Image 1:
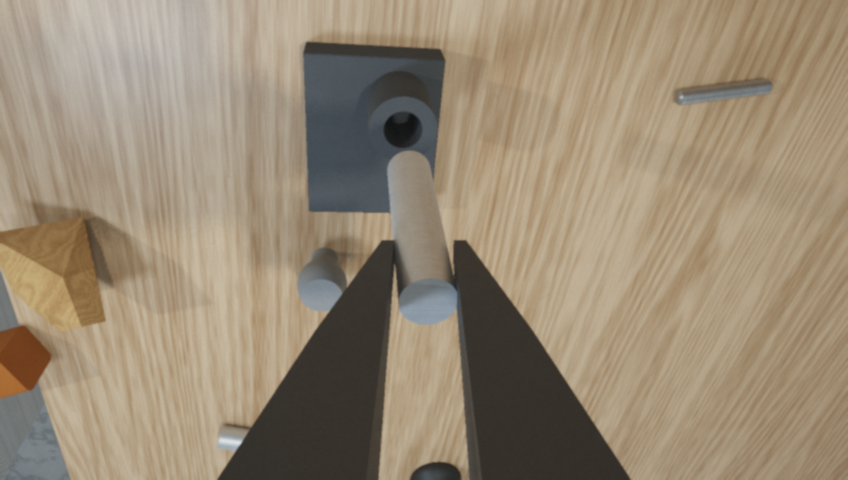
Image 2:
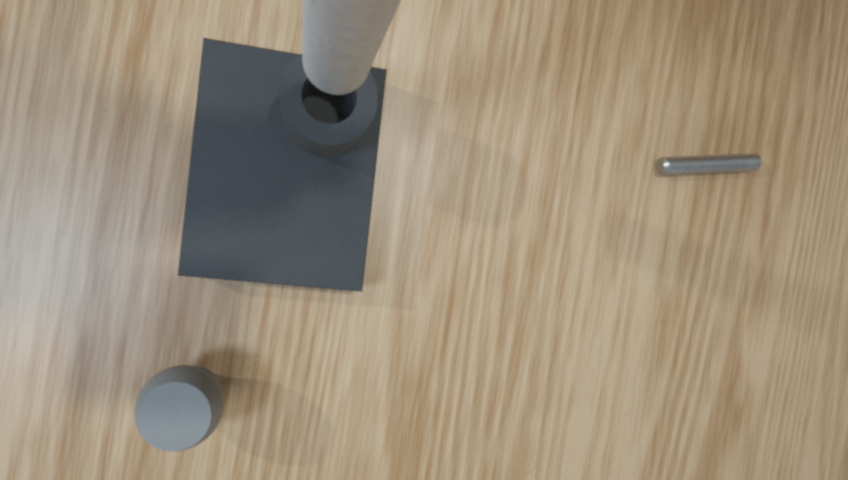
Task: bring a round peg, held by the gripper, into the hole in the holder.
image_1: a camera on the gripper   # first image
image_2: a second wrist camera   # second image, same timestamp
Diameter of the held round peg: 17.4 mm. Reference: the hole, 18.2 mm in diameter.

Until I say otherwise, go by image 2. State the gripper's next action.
It's lined up and straight, so push it straight in.
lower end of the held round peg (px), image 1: [408, 170]
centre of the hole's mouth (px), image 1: [403, 130]
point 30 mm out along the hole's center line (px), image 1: [407, 158]
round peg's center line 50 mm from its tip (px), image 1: [419, 239]
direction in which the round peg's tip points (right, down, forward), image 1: [-0.09, -0.56, 0.83]
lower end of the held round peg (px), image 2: [336, 61]
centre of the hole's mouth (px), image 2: [329, 96]
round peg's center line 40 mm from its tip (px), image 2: [348, 4]
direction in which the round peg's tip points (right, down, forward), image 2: [-0.21, -0.03, 0.98]
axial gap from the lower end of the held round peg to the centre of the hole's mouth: 41.3 mm
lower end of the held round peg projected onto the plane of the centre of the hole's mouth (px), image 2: [328, 95]
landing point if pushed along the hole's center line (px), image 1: [402, 129]
